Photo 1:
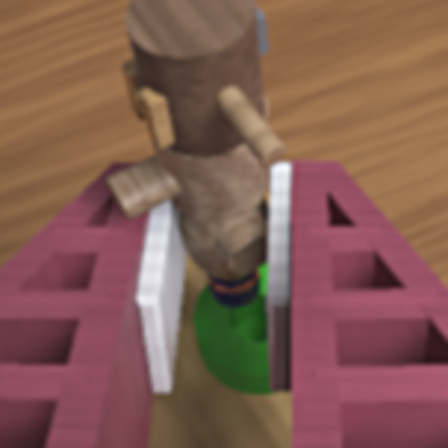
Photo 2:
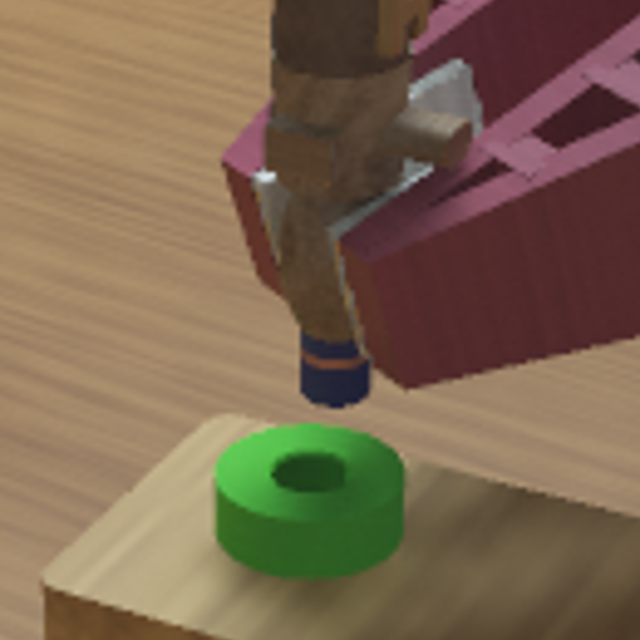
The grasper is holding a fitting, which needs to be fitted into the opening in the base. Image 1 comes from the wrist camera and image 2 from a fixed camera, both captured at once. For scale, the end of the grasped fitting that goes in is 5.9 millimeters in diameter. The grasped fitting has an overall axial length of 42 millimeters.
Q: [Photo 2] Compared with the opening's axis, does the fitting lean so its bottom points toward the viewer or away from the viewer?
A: away

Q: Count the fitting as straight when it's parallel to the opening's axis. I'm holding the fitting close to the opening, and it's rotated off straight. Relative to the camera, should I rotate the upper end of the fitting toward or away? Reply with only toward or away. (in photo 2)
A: away

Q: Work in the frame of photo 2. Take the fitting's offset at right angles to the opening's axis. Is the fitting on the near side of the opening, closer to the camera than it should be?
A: Yes

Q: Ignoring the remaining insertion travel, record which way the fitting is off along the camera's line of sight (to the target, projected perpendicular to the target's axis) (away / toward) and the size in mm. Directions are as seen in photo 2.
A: Toward, 1 mm

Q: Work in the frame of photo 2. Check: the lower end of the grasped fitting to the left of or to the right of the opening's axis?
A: right

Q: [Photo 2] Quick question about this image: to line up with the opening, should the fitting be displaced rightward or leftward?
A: It should be displaced leftward.
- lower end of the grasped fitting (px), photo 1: (235, 286)
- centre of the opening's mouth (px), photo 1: (259, 315)
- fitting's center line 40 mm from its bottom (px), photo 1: (193, 31)
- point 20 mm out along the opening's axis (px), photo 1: (250, 224)
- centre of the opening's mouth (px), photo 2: (309, 471)
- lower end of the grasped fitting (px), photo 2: (335, 390)
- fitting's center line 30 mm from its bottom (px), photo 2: (341, 48)
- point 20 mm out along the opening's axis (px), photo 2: (314, 256)
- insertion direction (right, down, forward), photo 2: [0.04, 0.81, 0.59]
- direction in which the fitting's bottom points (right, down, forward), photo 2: [0.05, 0.79, 0.61]
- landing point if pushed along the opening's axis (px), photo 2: (333, 480)
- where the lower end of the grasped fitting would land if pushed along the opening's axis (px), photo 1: (240, 322)
